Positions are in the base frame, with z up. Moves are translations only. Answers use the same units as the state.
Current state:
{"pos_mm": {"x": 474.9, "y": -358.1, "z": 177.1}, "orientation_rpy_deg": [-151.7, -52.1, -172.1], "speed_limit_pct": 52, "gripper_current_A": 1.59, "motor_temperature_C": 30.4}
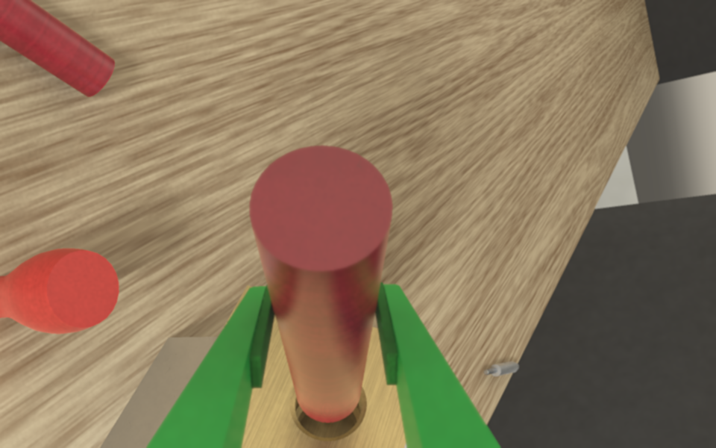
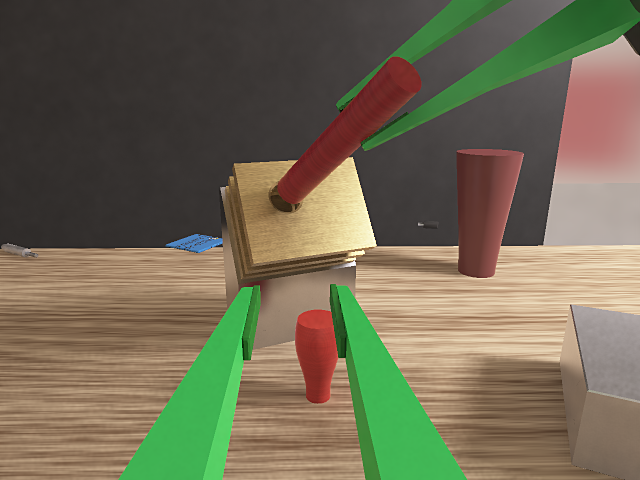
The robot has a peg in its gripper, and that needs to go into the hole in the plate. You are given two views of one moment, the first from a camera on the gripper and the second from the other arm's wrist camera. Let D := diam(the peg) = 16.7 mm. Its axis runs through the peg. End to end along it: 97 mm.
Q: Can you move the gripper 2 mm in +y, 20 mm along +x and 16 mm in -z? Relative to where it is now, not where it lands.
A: {"x": 20.0, "y": 2.0, "z": -16.0}

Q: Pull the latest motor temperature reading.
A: 30.4 C
